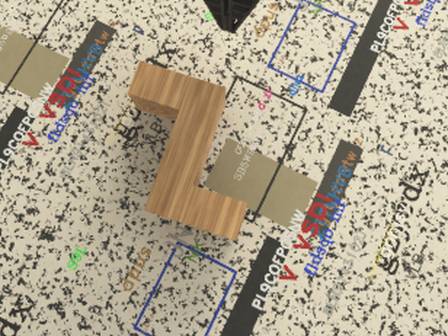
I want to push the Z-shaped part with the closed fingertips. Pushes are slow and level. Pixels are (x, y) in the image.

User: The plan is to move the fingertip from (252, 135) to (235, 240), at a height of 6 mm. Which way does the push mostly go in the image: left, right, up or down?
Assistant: down

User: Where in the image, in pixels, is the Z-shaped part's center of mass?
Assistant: (188, 152)

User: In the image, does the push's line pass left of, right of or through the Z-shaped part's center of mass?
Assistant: Right of it

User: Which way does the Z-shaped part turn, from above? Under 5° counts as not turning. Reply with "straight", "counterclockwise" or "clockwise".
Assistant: clockwise
